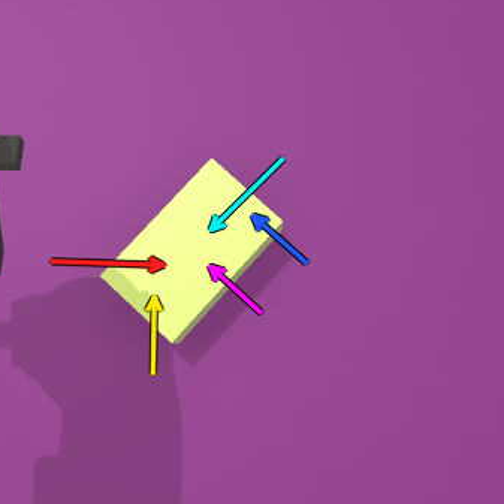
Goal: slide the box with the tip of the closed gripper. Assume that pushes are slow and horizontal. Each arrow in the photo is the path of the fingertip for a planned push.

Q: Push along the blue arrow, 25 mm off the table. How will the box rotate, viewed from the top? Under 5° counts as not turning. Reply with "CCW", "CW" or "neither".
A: CCW
